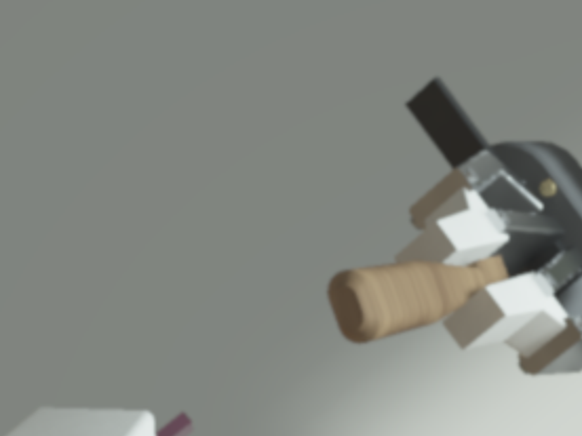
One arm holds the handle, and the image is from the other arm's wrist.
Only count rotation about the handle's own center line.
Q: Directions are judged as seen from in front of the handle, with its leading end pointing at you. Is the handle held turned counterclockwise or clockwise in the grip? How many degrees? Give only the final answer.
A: Clockwise, 18 deg

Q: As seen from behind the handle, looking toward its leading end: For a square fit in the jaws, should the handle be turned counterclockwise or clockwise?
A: Clockwise

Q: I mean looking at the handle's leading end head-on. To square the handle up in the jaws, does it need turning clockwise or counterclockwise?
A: Counterclockwise

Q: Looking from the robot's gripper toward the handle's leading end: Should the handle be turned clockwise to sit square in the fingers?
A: Yes

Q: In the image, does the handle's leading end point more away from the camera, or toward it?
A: Toward
